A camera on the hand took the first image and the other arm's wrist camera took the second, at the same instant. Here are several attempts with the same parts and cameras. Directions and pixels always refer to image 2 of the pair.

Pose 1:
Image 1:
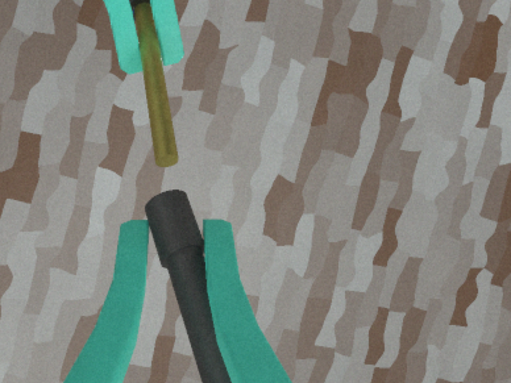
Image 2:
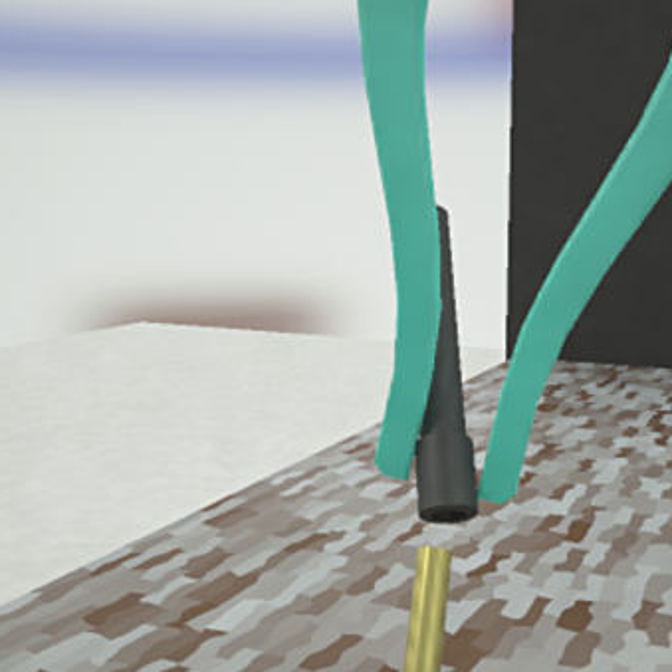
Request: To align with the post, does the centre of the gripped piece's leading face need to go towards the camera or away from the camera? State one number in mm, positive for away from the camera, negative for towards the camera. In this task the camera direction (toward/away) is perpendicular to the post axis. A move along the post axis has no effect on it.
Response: -4.6
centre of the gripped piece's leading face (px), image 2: [448, 515]
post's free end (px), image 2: [435, 551]
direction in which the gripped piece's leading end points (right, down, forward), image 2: [0.05, 0.91, -0.41]
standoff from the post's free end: 7.5 mm

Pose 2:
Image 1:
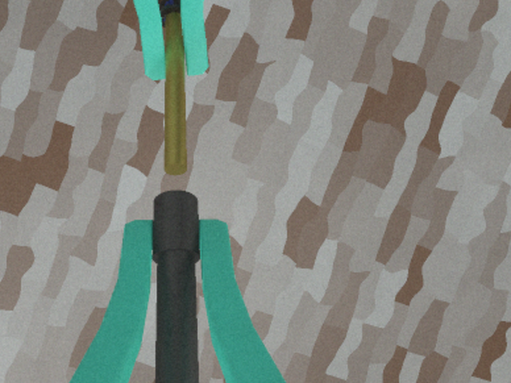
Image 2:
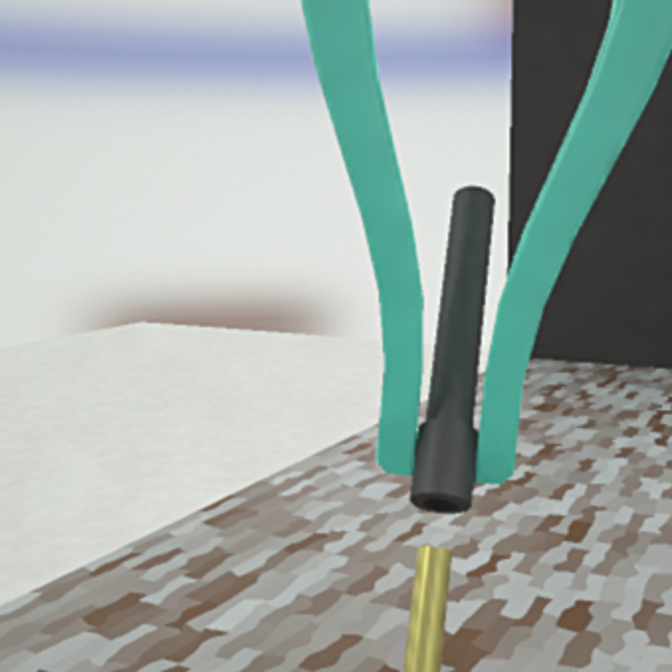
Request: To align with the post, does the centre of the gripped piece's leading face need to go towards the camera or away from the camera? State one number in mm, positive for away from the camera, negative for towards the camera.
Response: 0.0
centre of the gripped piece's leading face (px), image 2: [440, 504]
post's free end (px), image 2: [435, 551]
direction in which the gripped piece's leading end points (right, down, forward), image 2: [-0.12, 0.91, -0.40]
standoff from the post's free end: 7.7 mm

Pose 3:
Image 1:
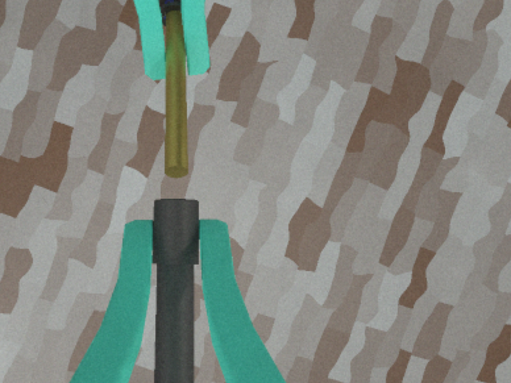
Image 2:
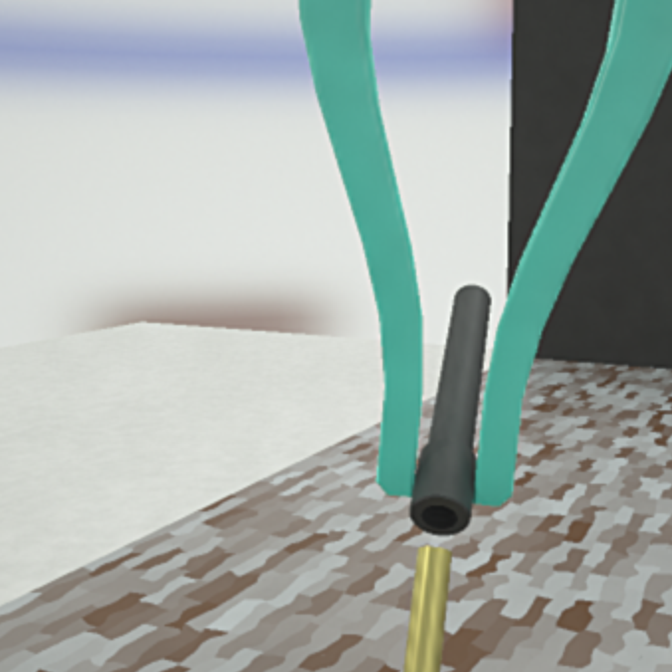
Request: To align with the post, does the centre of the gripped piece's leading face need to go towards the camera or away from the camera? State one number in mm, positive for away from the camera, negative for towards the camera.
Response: -1.5
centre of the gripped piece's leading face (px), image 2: [439, 517]
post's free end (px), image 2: [435, 551]
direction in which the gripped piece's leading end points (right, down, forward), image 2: [-0.14, 0.68, -0.72]
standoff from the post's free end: 6.1 mm

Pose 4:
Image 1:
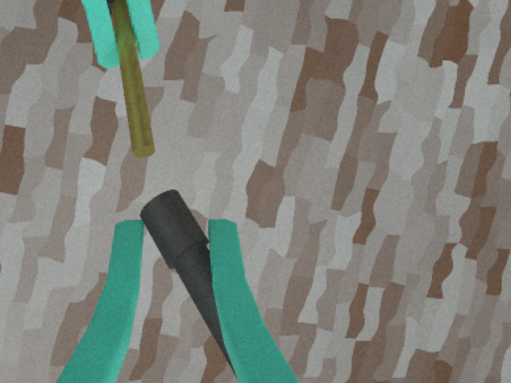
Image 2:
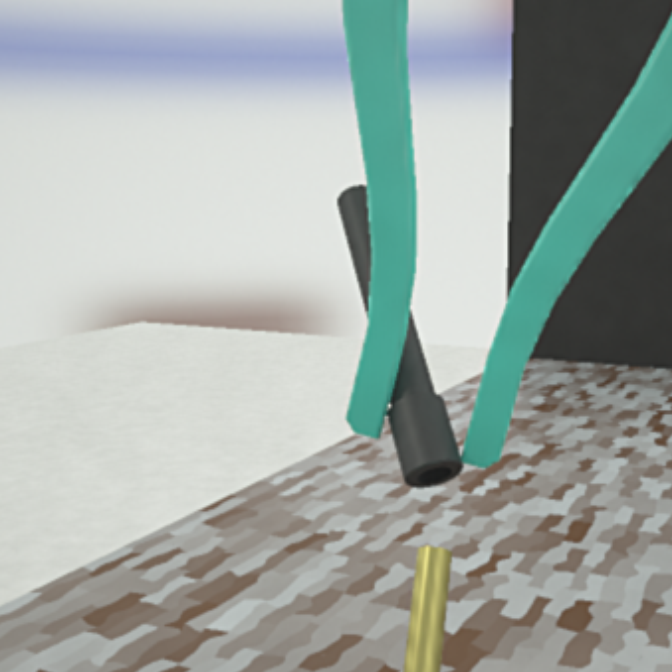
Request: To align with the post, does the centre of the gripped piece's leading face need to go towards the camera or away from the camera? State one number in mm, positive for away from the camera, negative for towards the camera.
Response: -0.9
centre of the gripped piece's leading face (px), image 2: [434, 475]
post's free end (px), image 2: [435, 551]
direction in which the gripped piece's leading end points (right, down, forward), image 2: [0.24, 0.86, -0.45]
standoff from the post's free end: 12.9 mm

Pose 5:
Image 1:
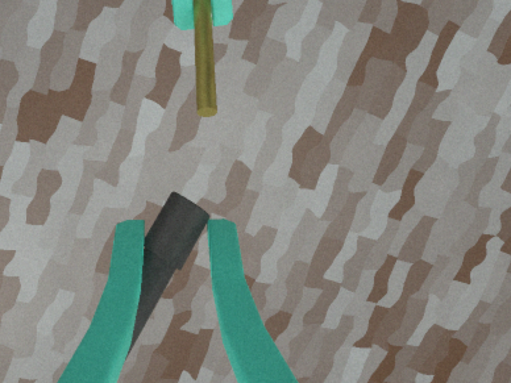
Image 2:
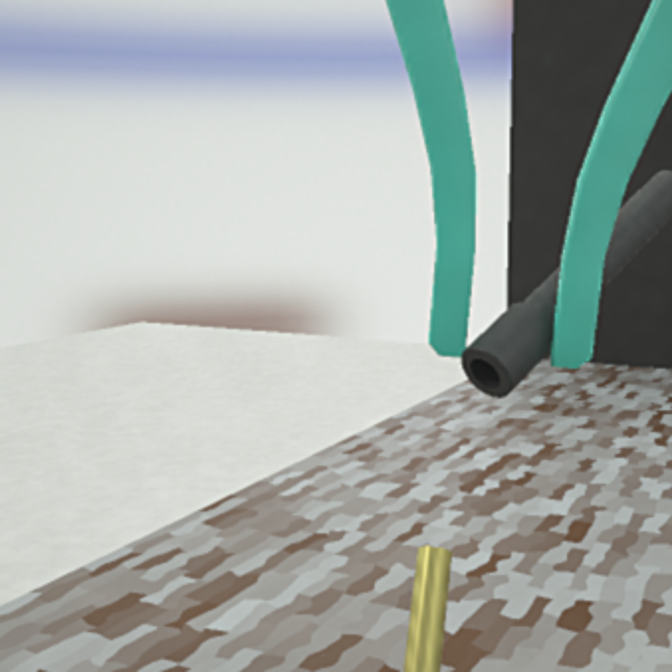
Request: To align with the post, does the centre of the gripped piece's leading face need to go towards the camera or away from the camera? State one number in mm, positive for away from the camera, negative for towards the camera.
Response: +9.2
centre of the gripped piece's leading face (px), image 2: [484, 373]
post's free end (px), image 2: [435, 551]
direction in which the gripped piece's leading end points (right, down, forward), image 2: [-0.63, 0.61, -0.47]
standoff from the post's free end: 27.4 mm
